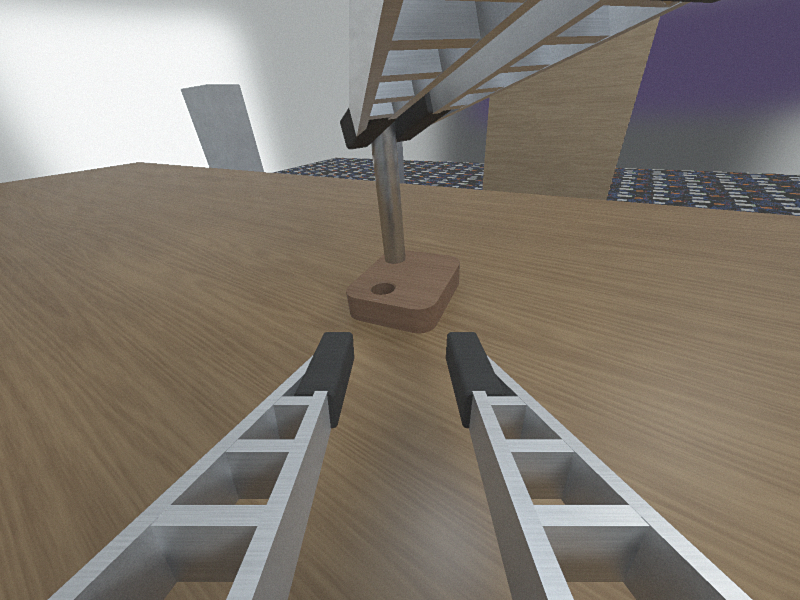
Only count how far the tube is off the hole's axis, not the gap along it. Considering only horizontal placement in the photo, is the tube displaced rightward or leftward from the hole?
It's displaced rightward.
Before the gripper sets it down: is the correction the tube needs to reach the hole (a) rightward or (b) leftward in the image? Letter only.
b
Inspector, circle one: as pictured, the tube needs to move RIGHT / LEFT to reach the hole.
Left
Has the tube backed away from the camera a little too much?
Yes
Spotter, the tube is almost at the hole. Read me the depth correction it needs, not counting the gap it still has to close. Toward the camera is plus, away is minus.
+9.6 mm
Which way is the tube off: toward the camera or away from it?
Away from the camera, 9.6 mm.
